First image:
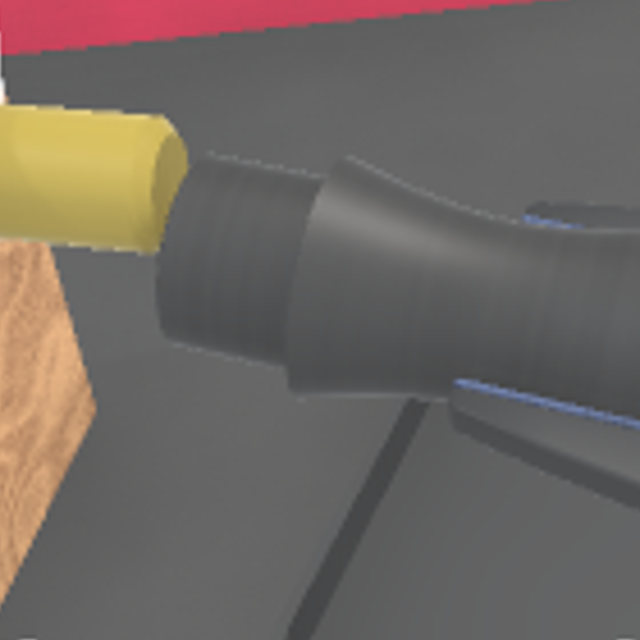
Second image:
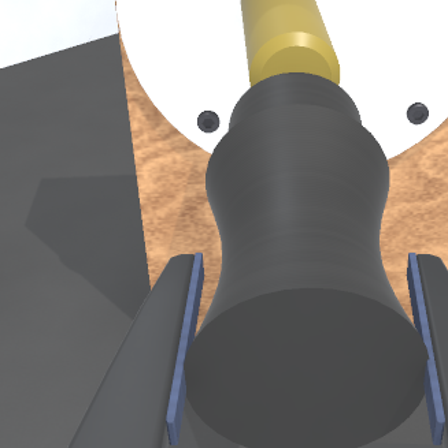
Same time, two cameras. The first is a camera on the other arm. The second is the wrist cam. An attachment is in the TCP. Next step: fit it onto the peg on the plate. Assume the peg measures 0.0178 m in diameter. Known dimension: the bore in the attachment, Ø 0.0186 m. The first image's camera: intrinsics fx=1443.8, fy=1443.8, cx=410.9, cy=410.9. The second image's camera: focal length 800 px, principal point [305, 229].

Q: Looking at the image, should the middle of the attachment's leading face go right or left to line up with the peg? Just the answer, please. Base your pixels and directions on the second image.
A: Right
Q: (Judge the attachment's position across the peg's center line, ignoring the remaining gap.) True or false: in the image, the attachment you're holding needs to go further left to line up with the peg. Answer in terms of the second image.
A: False
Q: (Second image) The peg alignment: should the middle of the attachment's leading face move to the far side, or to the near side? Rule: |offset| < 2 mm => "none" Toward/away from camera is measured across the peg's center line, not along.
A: Near side
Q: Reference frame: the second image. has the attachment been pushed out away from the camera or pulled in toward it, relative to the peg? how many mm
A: pushed out away from the camera, 9.9 mm
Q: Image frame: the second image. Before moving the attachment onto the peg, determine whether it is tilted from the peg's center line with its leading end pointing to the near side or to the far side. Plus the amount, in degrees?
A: Near side, 4.0°
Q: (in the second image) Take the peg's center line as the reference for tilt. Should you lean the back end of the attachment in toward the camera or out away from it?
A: toward
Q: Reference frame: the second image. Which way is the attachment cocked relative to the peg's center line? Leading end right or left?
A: Right
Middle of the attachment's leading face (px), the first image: [193, 250]
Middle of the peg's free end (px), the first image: [171, 186]
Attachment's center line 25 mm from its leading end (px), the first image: [371, 288]
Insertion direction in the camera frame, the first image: [-0.98, -0.11, 0.17]
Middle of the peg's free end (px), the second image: [296, 80]
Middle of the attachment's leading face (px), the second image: [295, 132]
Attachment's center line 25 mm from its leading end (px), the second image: [298, 206]
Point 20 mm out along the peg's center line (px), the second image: [306, 125]
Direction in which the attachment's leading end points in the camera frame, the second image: [-0.03, -0.61, 0.79]
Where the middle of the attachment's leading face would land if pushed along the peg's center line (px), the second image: [294, 128]
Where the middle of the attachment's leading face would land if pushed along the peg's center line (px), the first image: [182, 249]
